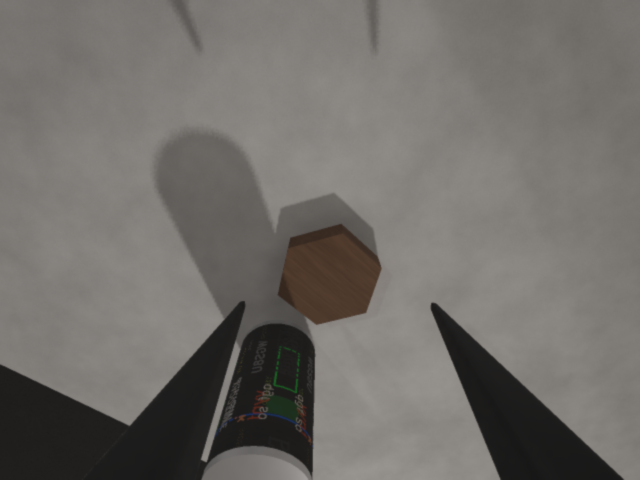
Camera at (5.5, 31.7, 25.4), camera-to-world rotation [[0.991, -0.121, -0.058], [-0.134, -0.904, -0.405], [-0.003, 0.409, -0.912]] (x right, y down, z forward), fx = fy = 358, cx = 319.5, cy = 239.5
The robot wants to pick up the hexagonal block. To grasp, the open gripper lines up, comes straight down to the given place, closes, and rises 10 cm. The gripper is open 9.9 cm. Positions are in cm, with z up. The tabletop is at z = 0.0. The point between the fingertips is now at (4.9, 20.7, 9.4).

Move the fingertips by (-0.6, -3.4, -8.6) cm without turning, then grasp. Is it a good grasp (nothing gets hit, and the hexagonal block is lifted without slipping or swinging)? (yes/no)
yes

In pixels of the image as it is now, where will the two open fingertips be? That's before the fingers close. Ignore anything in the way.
(267, 277) and (392, 278)
